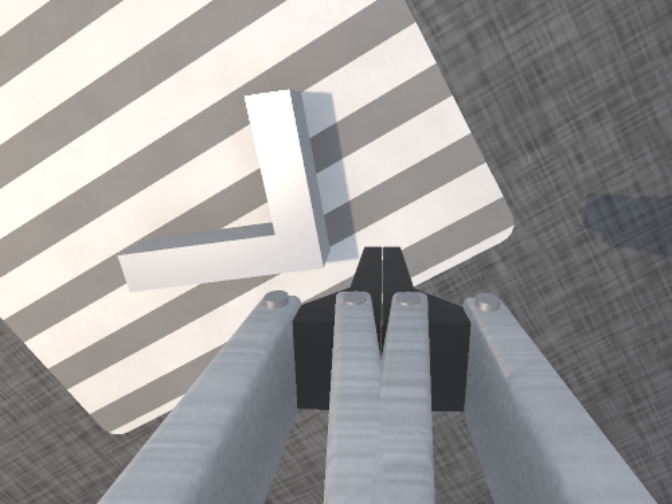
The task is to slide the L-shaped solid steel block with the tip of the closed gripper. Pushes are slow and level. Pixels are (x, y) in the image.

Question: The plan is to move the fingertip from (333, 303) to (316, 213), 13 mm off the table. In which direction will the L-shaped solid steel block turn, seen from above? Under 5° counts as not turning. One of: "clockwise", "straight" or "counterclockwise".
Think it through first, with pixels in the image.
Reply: In the image, it goes mostly up.
The center of mass is at (252, 218).
The push's line passes right of the center of mass.
Pushing up, right of the center of mass, turns it counterclockwise.
Answer: counterclockwise
